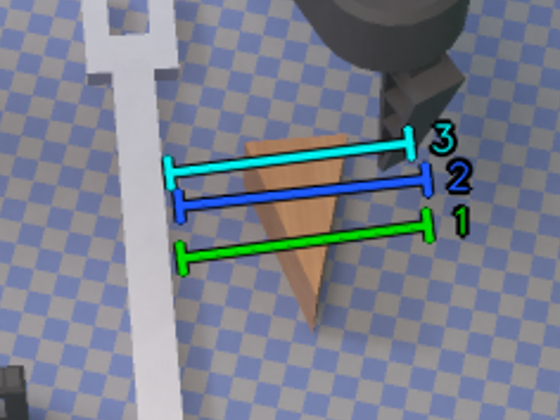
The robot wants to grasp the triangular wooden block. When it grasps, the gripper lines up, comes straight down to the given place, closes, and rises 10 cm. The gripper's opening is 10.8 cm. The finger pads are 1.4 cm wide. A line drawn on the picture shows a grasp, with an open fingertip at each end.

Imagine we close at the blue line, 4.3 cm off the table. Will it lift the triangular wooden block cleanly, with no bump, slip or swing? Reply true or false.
false
